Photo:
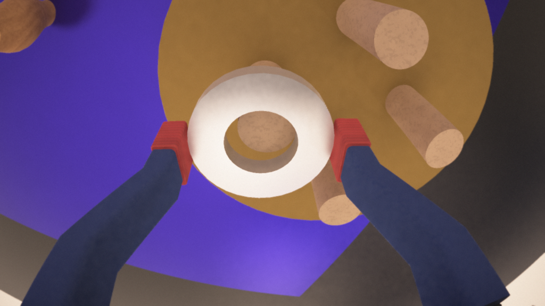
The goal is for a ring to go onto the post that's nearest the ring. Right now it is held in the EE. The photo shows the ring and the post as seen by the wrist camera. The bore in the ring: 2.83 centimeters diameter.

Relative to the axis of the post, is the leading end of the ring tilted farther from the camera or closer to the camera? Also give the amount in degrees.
0 degrees
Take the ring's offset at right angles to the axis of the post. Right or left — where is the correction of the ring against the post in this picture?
Right
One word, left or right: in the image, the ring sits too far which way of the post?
left
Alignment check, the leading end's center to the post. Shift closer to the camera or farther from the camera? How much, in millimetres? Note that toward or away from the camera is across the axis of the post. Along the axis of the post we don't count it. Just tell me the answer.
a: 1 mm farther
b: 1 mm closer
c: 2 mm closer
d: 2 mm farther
c
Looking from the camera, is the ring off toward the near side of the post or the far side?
Far side
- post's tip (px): (267, 127)
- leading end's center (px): (260, 132)
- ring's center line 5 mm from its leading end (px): (260, 138)
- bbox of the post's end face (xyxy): [237, 100, 296, 152]
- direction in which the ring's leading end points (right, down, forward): [-0.04, -0.58, 0.82]
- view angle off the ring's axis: 31 degrees
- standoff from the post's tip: 0 mm
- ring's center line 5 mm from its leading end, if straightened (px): (260, 138)
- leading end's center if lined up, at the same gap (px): (267, 128)
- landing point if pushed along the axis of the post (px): (260, 132)
